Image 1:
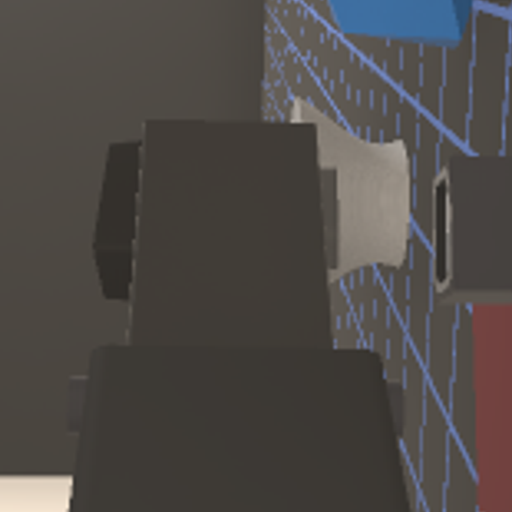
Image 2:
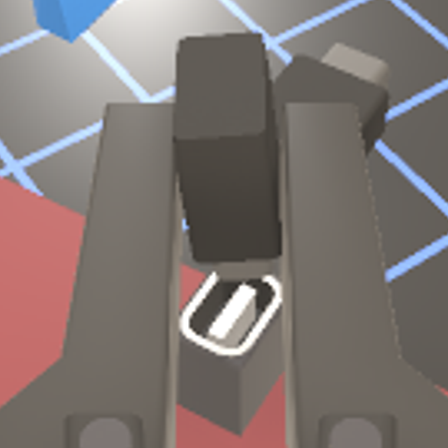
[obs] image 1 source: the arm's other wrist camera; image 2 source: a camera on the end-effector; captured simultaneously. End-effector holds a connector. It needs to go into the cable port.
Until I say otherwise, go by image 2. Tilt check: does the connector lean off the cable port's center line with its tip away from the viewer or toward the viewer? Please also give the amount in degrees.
Toward, 3°

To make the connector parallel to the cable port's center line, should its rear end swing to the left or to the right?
Right

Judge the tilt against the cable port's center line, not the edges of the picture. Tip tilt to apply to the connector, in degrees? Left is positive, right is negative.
+6°

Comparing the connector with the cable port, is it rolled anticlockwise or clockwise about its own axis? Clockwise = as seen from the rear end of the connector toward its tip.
Anticlockwise

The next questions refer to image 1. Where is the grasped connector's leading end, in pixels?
(337, 217)

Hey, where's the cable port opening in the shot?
(441, 231)

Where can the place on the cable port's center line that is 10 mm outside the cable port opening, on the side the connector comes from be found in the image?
(357, 229)

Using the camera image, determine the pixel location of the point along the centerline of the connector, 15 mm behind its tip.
(210, 218)

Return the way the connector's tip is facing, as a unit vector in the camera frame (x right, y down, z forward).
[1.00, -0.01, -0.09]

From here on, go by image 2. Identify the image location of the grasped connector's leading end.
(243, 246)

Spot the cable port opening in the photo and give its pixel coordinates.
(232, 307)

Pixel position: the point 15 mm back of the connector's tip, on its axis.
(231, 162)

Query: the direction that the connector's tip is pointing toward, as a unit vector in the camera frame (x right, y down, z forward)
[0.10, 0.72, 0.69]

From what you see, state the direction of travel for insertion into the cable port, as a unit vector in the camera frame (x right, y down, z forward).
[0.00, 0.69, 0.73]

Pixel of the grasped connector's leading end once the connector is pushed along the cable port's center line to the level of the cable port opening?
(243, 304)

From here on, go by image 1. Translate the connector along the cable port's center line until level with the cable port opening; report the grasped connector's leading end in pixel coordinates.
(443, 219)

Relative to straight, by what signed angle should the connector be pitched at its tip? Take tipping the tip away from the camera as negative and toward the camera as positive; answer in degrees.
-7°

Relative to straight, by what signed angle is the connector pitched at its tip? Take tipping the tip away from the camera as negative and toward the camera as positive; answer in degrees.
+7°
